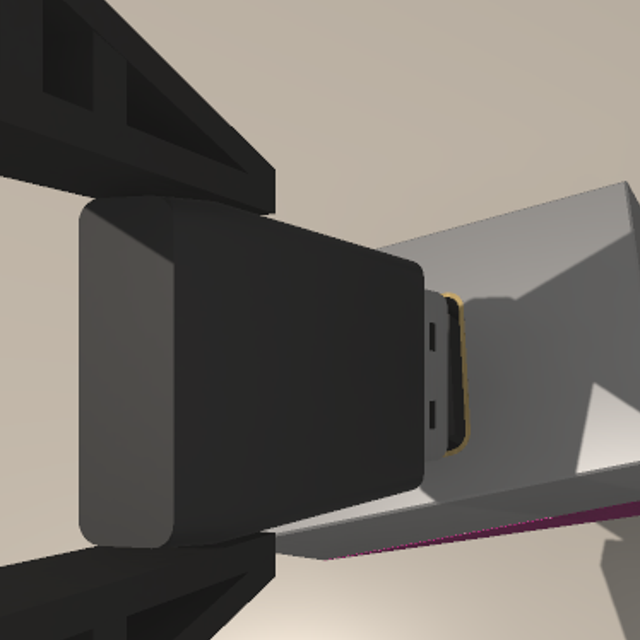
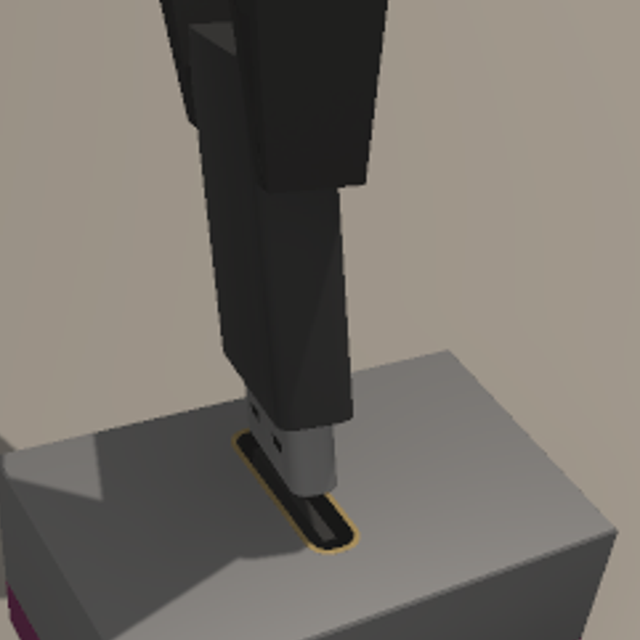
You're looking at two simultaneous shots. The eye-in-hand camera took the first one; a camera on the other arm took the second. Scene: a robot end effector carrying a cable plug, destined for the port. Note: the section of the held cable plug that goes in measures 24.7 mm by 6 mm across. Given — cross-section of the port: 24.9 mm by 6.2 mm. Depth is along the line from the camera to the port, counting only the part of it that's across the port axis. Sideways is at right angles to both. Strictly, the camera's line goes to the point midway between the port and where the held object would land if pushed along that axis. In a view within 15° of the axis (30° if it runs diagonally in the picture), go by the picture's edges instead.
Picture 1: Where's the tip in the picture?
(429, 376)

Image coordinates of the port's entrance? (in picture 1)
(443, 372)

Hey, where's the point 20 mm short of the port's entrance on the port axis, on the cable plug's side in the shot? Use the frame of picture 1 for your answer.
(364, 323)

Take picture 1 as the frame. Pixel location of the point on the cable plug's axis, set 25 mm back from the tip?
(325, 374)

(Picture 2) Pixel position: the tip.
(291, 456)

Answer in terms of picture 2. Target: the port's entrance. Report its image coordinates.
(294, 487)

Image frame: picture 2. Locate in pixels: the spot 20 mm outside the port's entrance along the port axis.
(306, 368)

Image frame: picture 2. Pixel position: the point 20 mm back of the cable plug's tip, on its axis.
(278, 312)

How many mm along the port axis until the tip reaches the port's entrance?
3.8 mm

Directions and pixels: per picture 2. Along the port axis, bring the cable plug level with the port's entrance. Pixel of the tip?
(289, 478)

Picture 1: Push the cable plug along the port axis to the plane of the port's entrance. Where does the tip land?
(442, 384)

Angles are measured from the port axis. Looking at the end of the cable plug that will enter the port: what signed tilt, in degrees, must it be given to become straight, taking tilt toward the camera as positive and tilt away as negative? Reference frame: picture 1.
12°

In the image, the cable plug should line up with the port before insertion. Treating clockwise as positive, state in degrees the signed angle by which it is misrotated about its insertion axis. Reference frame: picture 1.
+12°

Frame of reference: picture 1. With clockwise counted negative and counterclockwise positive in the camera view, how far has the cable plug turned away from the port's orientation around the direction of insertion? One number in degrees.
-12°

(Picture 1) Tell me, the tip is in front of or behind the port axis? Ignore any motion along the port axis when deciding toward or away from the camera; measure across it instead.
In front

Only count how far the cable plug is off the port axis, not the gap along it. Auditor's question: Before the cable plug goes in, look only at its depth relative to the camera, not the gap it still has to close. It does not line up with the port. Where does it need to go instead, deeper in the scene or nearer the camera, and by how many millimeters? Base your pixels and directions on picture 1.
Deeper in the scene, 1.0 mm

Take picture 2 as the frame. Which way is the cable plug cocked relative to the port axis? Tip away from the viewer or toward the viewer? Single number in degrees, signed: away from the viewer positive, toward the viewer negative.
-15

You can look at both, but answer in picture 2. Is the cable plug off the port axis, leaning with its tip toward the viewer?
Yes
